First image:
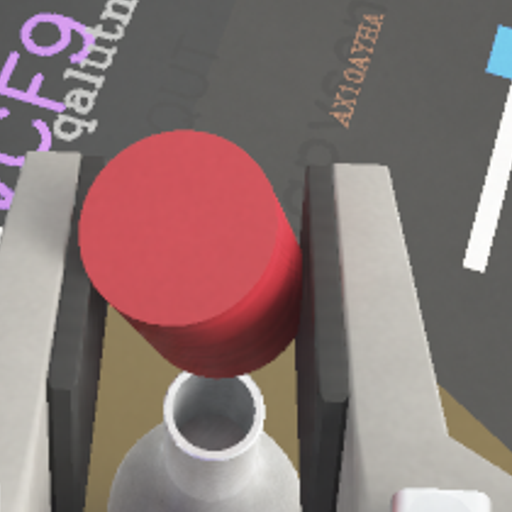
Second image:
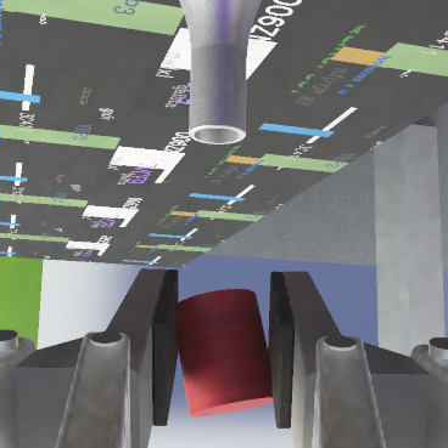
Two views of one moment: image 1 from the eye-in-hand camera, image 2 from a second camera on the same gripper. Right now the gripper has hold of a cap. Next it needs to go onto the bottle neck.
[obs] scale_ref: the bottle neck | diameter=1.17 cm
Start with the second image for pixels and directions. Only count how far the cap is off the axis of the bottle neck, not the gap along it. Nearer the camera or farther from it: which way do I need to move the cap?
Nearer the camera.
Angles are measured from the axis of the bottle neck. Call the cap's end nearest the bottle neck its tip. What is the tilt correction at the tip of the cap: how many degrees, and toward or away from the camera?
7° toward the camera
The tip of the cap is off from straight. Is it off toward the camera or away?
away
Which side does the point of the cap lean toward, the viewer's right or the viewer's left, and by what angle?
The viewer's left, 12°
